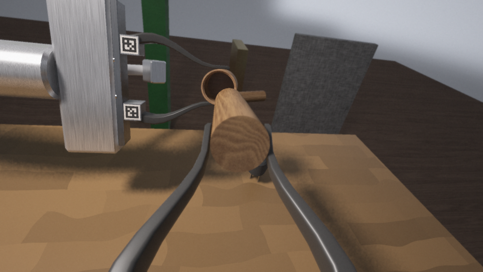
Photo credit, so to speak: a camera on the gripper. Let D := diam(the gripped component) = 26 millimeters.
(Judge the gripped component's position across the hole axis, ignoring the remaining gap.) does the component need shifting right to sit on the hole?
no
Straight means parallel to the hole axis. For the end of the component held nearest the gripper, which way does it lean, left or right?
right
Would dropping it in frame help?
No
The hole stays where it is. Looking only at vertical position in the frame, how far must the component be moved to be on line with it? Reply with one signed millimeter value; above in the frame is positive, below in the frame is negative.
+11.2 mm
